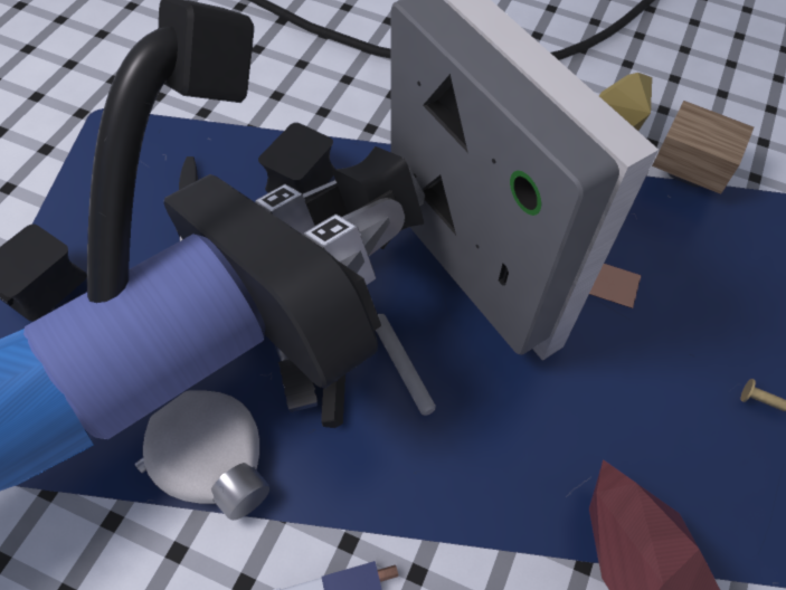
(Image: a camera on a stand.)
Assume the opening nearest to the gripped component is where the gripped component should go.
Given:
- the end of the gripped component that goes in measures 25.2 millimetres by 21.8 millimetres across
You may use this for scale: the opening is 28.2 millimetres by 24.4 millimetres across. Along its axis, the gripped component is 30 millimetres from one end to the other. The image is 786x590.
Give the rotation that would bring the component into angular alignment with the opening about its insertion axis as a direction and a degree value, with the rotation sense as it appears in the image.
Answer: clockwise 26 deg

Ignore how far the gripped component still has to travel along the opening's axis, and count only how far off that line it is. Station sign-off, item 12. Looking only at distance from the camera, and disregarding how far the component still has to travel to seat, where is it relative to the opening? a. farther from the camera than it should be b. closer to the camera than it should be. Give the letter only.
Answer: a

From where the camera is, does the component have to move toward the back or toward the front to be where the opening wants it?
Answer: front

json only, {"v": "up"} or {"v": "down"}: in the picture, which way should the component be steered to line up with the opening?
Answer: {"v": "down"}

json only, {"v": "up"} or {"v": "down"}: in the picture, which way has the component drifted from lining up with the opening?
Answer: {"v": "up"}

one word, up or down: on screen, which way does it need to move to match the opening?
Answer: down

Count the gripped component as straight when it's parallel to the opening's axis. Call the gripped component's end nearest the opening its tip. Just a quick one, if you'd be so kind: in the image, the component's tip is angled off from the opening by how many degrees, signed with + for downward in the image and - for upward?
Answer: -4°

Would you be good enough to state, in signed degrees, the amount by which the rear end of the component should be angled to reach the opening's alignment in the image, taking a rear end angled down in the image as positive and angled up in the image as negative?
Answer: -4°

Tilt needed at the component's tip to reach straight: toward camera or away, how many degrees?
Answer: Toward, 2°

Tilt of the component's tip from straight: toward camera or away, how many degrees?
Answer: Away, 2°
